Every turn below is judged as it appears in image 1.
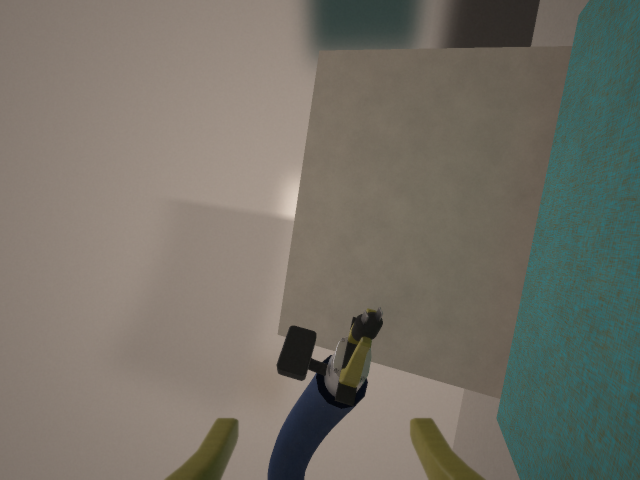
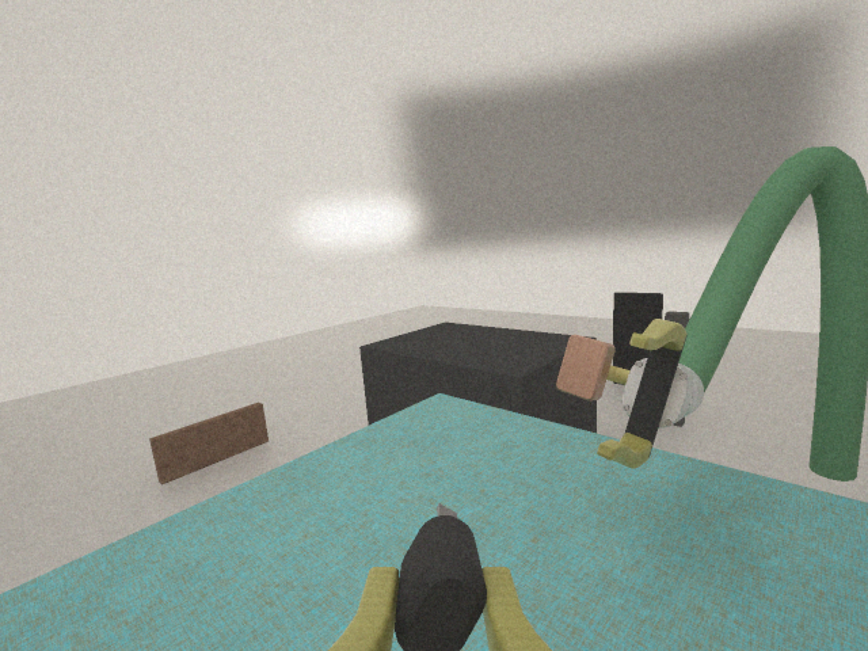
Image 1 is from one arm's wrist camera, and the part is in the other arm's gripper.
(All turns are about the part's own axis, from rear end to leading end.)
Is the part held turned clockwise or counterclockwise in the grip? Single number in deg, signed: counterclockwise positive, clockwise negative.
30
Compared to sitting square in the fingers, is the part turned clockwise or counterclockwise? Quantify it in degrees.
counterclockwise, 30 deg
